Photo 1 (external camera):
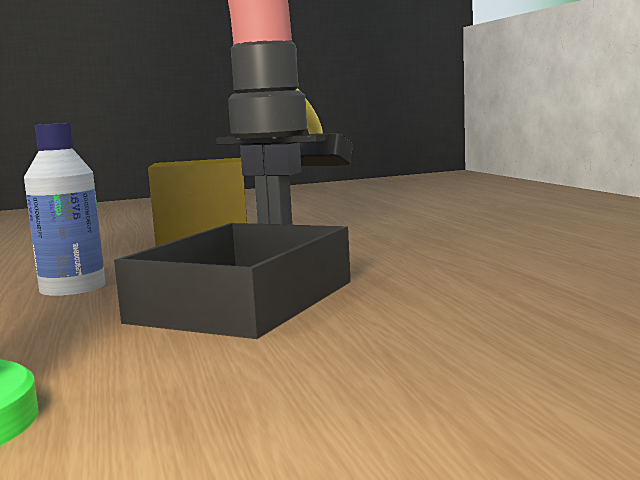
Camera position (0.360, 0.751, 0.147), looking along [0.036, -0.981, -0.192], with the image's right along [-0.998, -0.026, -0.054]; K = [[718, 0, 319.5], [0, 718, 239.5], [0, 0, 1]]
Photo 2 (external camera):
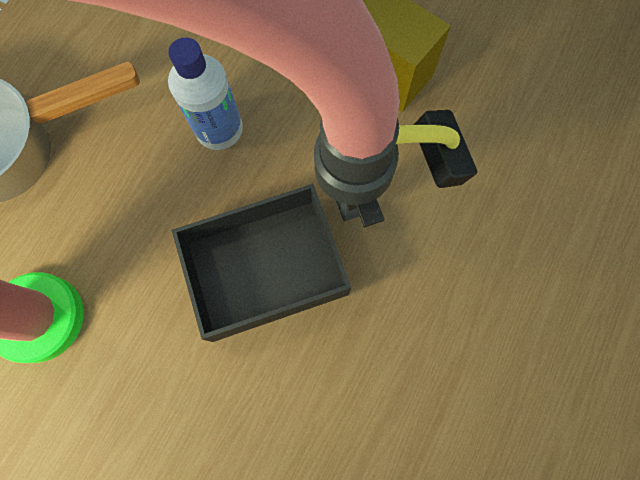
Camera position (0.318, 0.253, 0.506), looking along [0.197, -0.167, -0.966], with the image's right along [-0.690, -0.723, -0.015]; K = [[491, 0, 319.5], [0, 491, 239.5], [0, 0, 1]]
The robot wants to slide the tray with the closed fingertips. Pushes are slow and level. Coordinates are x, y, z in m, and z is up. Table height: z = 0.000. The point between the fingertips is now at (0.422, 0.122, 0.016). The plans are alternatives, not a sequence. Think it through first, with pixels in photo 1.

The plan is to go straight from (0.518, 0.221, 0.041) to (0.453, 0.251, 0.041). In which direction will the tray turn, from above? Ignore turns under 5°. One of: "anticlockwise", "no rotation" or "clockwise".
Center of mass: (242, 280)
Path: (137, 251) to (215, 256)
Looking along the push, its line passes 0.027 m right of the center of mass.
Pushing on the right turns it counterclockwise.
Answer: anticlockwise

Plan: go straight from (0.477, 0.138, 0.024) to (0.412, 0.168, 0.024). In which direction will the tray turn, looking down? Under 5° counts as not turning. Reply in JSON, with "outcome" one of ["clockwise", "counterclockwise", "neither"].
Center of mass: (242, 280)
Path: (212, 248) to (282, 252)
Looking along the push, its line passes 0.066 m left of the center of mass.
Pushing on the left turns it clockwise.
Answer: {"outcome": "clockwise"}

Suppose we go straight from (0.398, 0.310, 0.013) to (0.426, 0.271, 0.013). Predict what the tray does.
Center of mass: (242, 280)
Path: (289, 314) to (253, 300)
Looking along the push, its line passes 0.015 m left of the center of mass.
Pushing on the left turns it clockwise.
Answer: It slides, and turns clockwise by about 10° (seen from above).

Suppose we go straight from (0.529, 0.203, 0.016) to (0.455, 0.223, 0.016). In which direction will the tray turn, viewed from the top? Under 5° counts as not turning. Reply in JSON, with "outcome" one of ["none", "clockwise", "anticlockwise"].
Center of mass: (242, 280)
Path: (133, 278) to (222, 281)
The line of the push goes through the center of mass.
That leaves almost no lever to turn it.
Answer: {"outcome": "none"}
